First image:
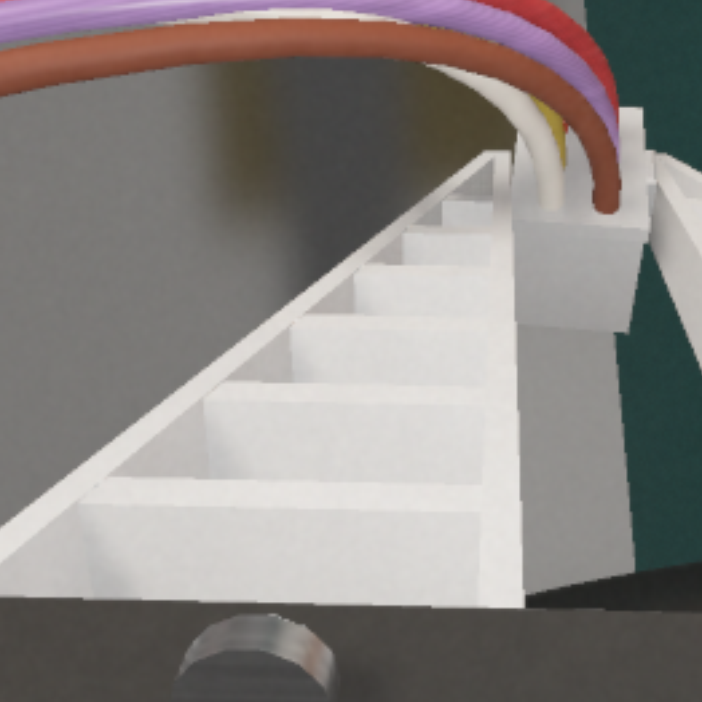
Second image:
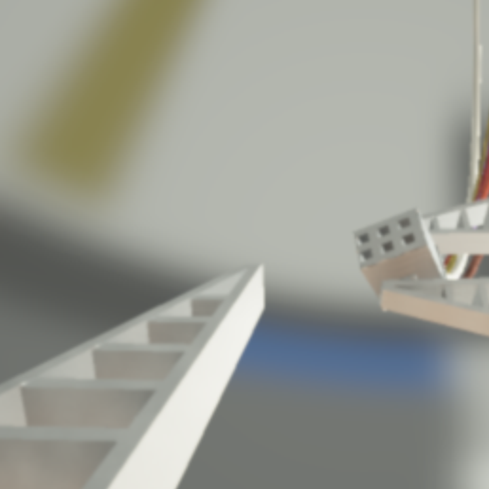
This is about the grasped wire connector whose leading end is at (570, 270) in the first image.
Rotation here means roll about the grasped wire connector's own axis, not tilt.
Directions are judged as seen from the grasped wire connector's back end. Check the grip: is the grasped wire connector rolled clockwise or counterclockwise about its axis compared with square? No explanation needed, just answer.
clockwise
